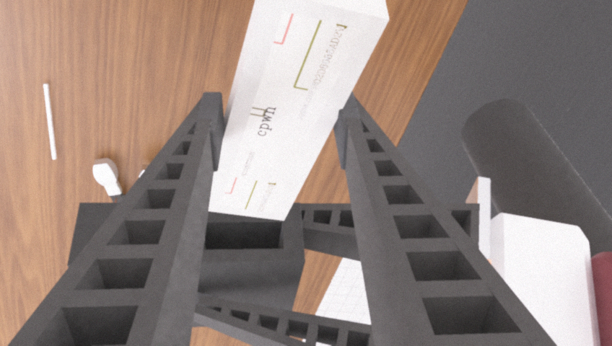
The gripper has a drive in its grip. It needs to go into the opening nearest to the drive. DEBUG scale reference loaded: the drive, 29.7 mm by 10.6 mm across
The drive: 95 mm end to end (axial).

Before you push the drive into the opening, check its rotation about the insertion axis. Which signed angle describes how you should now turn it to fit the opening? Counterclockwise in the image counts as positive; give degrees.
+2°

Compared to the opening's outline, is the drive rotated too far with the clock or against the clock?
with

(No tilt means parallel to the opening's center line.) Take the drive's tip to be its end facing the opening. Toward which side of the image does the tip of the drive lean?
Left

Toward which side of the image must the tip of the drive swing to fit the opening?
Right

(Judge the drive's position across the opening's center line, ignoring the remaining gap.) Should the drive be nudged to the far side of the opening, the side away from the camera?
No
